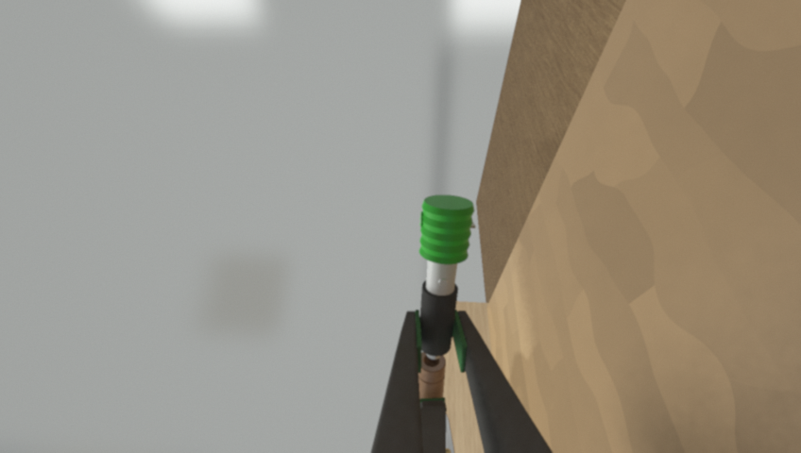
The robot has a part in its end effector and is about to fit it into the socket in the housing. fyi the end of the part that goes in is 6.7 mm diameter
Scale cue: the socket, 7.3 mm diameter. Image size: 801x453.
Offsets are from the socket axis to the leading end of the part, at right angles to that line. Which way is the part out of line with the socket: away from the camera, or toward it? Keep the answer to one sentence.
It is out of line toward the camera.
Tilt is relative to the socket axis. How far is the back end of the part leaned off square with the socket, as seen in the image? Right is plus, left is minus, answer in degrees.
2°
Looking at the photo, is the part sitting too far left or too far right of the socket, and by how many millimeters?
Too far right, 0.7 mm
